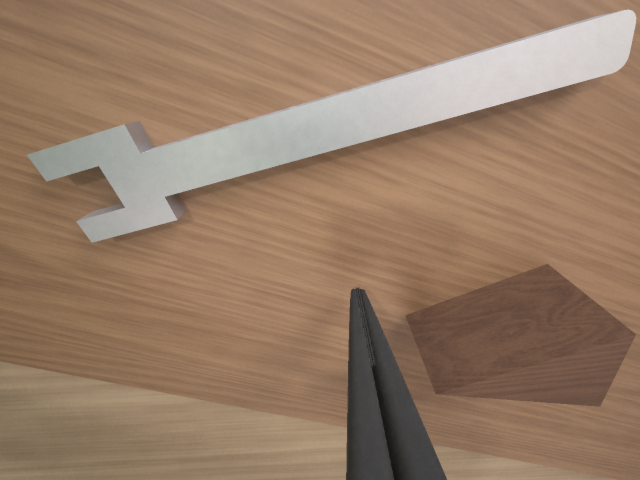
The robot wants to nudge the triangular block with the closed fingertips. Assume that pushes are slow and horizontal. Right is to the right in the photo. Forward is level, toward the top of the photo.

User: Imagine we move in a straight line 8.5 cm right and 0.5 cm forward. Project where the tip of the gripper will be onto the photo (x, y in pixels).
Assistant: [541, 283]

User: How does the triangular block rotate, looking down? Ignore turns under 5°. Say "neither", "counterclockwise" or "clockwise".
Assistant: clockwise
